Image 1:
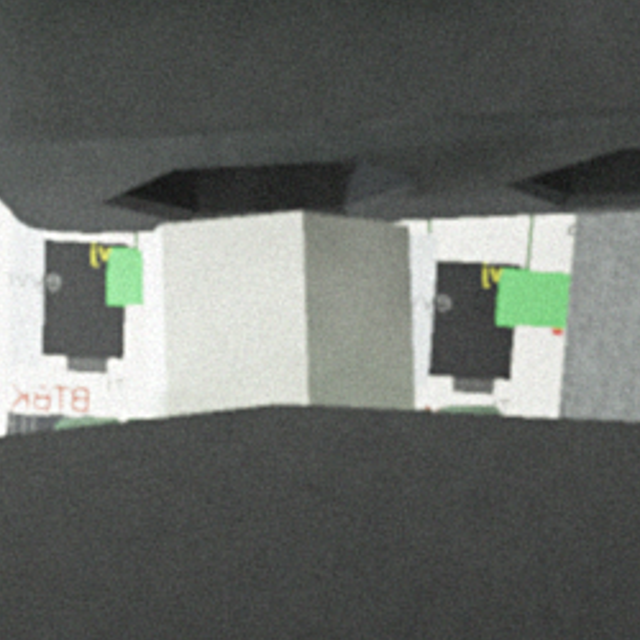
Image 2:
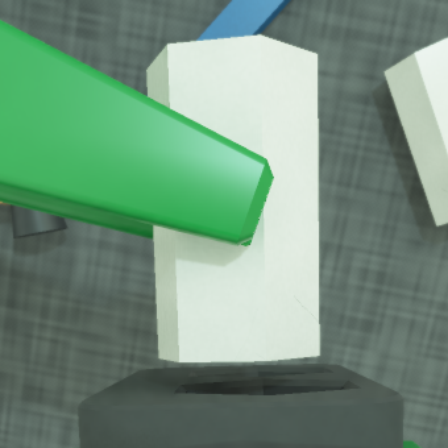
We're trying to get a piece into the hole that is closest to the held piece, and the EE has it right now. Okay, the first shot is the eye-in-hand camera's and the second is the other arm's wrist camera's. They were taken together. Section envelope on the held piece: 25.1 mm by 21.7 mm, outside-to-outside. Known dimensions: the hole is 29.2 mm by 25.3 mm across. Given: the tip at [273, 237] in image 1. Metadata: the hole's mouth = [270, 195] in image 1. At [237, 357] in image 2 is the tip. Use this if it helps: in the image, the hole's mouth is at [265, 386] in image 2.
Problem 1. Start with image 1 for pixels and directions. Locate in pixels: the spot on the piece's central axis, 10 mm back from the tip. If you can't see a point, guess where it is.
[276, 349]
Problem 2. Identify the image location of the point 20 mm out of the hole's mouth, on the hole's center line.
[279, 413]
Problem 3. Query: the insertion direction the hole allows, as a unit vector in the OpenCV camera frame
[-0.04, -1.00, 0.03]
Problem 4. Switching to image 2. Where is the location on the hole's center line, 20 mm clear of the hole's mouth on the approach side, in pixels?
[263, 252]
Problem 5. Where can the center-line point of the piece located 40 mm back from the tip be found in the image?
[230, 77]
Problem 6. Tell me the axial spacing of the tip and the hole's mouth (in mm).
4.6 mm
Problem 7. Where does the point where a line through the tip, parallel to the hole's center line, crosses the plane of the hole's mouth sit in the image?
[238, 386]
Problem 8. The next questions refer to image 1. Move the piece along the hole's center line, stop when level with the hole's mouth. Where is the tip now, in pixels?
[270, 186]
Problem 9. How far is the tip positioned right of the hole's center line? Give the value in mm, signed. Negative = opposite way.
0.1
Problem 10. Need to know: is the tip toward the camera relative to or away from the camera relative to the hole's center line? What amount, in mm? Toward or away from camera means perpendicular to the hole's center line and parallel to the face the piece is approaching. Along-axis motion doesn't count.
Toward, 4.2 mm
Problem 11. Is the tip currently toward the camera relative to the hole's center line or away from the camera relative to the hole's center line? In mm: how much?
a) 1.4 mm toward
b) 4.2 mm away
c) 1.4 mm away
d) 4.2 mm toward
d
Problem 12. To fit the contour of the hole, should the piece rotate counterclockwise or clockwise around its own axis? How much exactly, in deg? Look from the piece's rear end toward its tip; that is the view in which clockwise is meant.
Clockwise, 19°
